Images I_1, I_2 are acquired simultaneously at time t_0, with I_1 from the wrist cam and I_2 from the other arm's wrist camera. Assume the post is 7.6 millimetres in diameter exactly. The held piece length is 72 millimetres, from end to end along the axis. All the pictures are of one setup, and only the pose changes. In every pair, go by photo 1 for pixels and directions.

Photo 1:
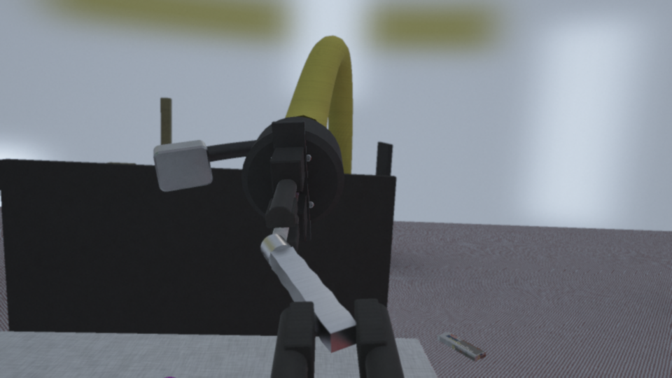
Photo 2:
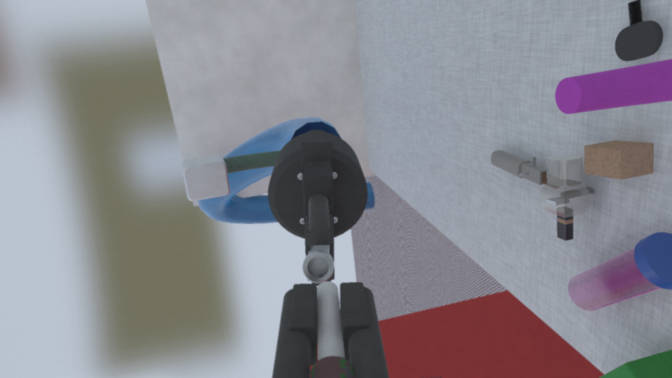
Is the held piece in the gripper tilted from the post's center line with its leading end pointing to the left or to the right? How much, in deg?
24° left
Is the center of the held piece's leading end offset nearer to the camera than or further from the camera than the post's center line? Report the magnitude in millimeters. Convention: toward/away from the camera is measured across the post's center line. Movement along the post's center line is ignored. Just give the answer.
3 mm nearer
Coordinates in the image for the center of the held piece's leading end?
(273, 245)

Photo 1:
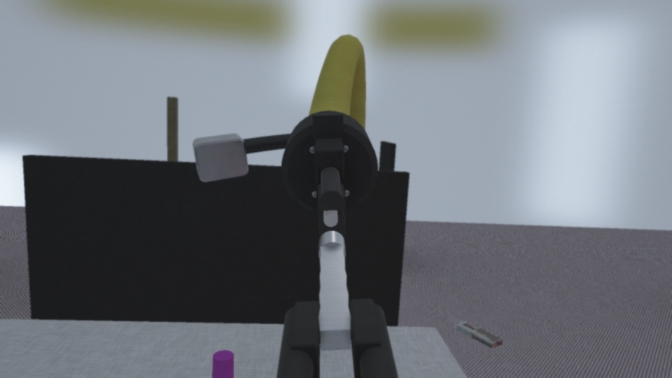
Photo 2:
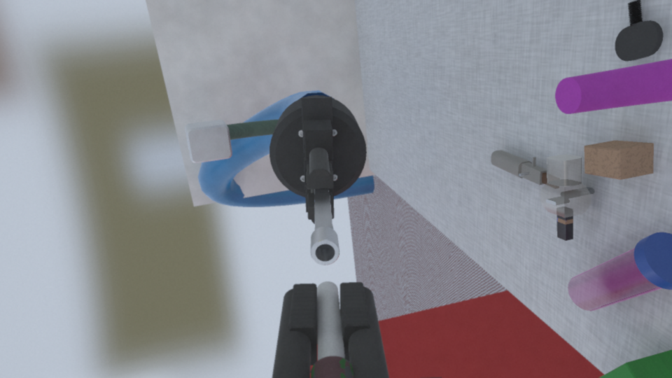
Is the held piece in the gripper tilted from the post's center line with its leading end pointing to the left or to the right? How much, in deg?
0°
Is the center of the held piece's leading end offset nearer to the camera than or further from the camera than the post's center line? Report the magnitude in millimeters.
0 mm
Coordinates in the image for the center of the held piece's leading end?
(331, 242)

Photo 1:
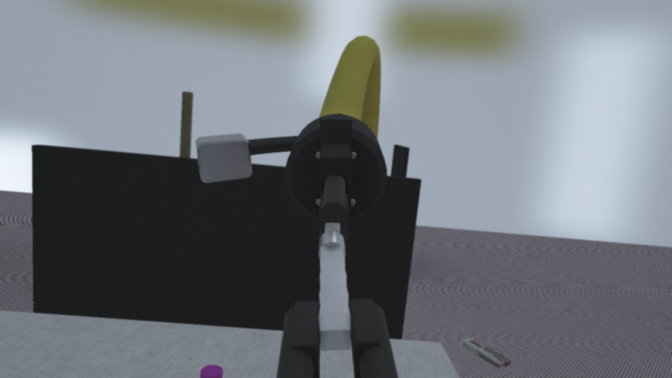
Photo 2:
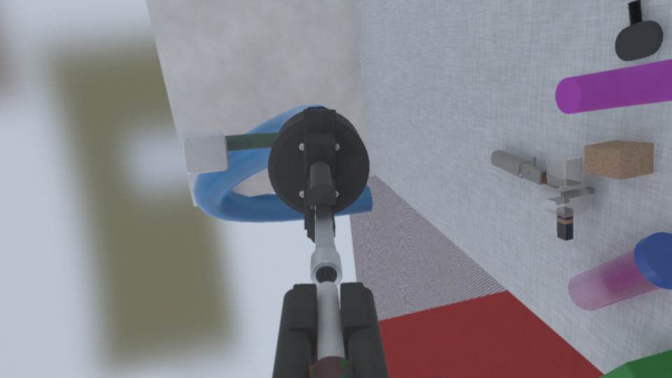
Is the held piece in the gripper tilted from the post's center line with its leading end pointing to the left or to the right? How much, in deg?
2° left
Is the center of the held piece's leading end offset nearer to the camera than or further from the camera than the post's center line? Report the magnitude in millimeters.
0 mm
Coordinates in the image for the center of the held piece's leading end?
(331, 242)
